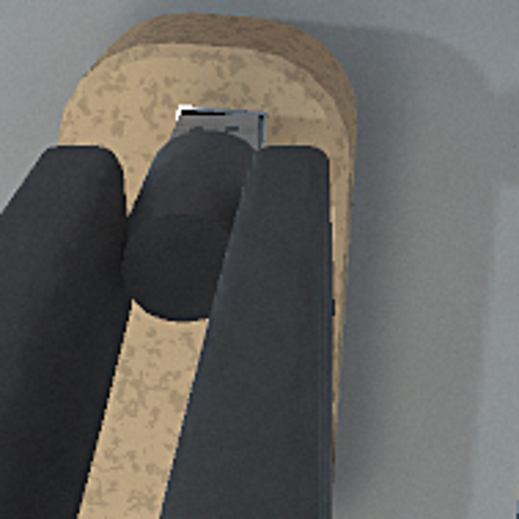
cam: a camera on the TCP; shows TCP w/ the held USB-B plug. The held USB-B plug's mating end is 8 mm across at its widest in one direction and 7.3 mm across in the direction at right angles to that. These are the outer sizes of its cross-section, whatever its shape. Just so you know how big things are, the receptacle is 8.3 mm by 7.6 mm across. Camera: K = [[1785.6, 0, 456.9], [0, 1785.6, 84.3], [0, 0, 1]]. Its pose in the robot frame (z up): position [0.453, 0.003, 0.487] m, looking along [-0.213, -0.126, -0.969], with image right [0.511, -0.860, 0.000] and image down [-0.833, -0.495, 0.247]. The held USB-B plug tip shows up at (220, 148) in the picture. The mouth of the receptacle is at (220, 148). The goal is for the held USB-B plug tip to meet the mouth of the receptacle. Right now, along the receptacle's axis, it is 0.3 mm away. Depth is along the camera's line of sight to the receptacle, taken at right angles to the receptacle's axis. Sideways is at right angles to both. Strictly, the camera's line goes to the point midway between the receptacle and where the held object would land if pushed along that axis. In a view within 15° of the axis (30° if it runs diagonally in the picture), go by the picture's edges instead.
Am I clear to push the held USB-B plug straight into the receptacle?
Not yet. Twist the held USB-B plug 5 degrees clockwise, as seen from its tail end. Then slide it straight in.

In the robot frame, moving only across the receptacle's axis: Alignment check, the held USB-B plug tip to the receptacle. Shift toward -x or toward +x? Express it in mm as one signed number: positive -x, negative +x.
0

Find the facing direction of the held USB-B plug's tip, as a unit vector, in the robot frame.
[-0.01, 0.03, -1.00]

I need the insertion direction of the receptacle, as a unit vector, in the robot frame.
[0.00, 0.00, -1.00]

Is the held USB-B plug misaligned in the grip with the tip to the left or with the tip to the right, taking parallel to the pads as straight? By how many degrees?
Left, 2 degrees
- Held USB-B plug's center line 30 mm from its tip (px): (188, 248)
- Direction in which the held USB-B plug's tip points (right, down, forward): [-0.04, -0.25, 0.97]
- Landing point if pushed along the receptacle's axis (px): (220, 147)
